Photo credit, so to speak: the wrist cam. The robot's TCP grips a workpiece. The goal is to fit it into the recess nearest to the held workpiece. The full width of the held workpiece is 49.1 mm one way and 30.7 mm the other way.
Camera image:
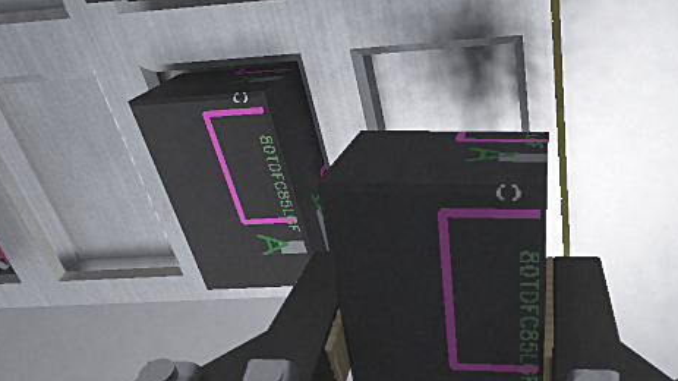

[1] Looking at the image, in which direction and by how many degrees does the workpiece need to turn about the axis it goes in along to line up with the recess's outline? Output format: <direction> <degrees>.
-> counterclockwise 4.4

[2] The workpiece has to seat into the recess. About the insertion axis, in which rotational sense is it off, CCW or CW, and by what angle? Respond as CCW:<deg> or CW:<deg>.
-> CW:4.4

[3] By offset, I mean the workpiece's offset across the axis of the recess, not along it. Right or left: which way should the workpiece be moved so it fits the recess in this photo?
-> left

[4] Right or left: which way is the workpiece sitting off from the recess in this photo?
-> right

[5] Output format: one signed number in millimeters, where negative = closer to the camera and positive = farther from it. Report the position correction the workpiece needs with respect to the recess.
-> 2.5

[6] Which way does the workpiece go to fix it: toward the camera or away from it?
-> Away from the camera, 2.5 mm.

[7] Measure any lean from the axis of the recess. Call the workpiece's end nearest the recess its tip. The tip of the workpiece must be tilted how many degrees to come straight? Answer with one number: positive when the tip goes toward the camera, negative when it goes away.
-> +1.8°

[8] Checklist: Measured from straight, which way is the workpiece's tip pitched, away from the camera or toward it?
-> The tip is pitched 1.8° away from the camera.

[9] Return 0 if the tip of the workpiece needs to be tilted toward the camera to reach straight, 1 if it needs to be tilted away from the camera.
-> 0
